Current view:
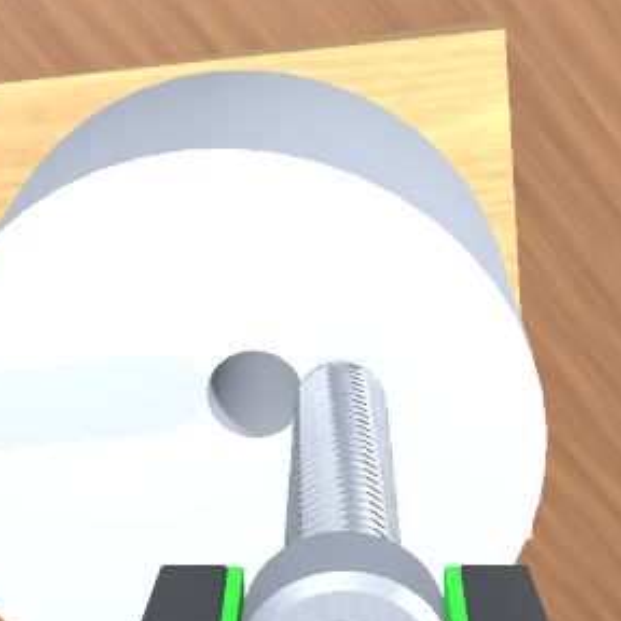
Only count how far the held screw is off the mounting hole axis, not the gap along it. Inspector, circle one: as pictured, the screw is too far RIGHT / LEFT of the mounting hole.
Right
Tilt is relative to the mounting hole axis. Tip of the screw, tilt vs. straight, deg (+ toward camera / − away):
-4°
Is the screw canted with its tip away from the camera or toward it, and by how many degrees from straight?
Tip away from the camera, 4°
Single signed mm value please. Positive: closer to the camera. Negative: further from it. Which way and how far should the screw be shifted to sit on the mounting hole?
-5
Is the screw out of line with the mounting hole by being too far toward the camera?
Yes
